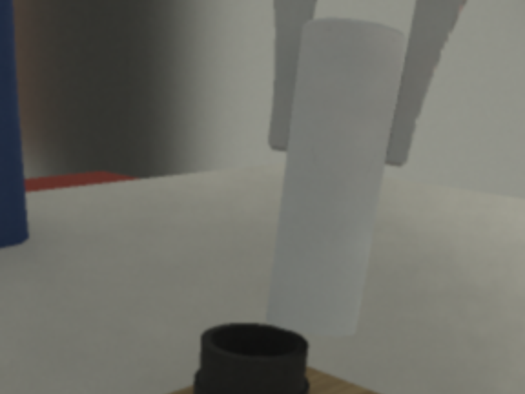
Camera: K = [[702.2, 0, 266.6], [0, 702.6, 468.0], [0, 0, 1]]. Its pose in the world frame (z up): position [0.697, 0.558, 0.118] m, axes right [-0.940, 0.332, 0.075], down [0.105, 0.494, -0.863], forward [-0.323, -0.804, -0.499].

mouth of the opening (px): [254, 340]
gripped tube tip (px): [310, 325]
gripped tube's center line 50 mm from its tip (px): [333, 172]
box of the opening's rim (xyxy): [210, 325, 299, 357]
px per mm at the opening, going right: 2.8
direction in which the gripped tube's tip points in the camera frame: [-0.13, 0.92, 0.37]
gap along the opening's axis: 7.6 mm
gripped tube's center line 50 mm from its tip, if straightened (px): [327, 172]

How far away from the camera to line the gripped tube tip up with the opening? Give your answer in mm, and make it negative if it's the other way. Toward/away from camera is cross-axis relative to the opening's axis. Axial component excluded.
0.8

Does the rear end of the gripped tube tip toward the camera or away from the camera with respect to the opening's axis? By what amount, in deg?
away, 8.2°

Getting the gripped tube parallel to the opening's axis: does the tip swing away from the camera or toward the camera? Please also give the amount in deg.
away, 8.2°

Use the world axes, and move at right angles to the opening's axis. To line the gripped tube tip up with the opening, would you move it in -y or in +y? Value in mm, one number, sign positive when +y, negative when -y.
-8.0

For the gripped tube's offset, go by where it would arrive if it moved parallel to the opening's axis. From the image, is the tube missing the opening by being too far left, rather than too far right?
No

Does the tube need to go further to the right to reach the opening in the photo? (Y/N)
N

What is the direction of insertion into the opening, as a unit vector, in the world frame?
[0.00, 0.00, -1.00]

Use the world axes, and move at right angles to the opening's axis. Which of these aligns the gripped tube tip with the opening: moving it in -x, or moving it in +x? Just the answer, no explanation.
+x

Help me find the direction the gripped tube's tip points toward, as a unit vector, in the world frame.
[0.10, 0.11, -0.99]

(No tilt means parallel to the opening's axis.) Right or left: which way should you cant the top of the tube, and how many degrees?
Left, 2.7 degrees
